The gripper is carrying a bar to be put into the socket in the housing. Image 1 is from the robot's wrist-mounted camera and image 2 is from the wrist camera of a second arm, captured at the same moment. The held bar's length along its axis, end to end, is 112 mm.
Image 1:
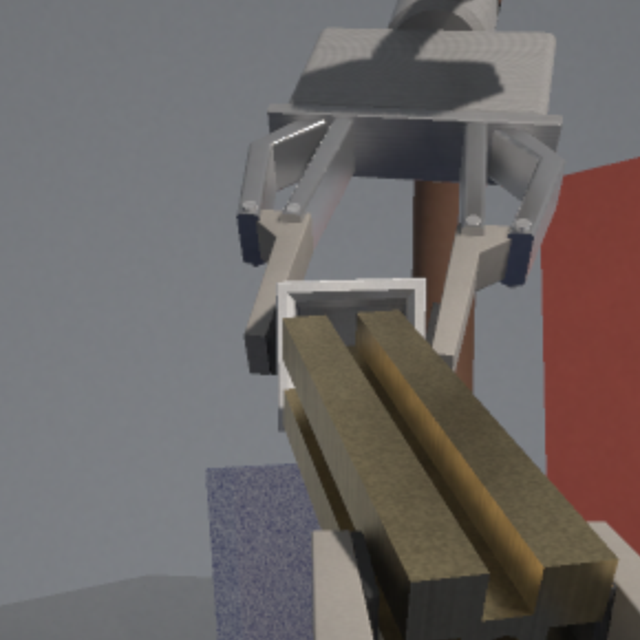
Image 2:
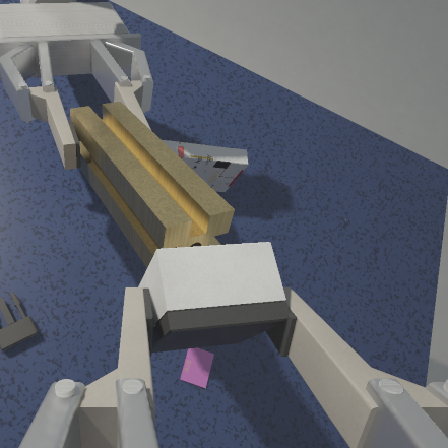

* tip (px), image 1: (339, 370)
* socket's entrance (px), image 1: (350, 356)
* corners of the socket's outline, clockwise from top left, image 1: (293, 300), (407, 296), (405, 412), (295, 414)
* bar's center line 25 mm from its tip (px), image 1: (362, 410)
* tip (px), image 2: (194, 248)
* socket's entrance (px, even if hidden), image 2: (196, 267)
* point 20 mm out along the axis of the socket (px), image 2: (187, 221)
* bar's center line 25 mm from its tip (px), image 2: (165, 214)
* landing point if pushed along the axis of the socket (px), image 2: (199, 271)
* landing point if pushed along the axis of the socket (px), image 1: (341, 372)

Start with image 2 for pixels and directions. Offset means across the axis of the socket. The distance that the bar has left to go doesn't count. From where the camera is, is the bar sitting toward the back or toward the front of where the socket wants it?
back

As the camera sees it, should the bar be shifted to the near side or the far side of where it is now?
the near side

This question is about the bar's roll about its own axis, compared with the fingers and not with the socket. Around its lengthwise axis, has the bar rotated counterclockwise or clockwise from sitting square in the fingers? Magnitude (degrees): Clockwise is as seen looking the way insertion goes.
1° clockwise

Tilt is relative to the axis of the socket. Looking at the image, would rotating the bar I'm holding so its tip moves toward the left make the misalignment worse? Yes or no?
No

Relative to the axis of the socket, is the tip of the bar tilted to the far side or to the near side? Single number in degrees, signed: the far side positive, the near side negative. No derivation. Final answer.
-18

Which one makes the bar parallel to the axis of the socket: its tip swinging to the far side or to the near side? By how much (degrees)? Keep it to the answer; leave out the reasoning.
18° to the far side
